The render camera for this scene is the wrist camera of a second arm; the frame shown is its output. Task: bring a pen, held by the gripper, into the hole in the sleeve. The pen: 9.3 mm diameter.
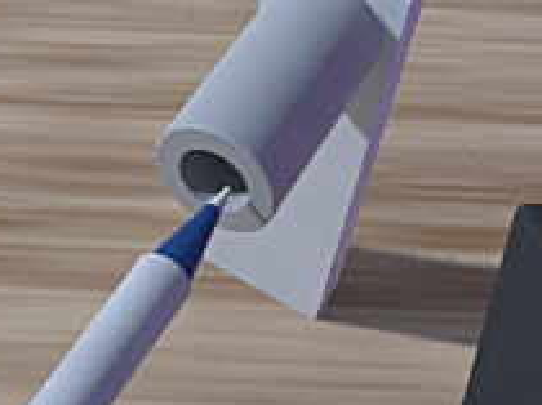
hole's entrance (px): [213, 180]
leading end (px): [228, 189]
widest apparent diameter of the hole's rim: 80 px
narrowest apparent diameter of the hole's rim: 48 px
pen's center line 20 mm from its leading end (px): [169, 270]
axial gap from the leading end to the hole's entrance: 1.2 mm
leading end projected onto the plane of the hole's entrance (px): [232, 184]
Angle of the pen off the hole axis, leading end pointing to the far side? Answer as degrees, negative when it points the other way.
0
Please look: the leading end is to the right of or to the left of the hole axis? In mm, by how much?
2.8 mm right
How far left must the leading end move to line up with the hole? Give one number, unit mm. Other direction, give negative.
2.8
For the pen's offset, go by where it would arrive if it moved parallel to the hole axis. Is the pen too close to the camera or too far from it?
Too close
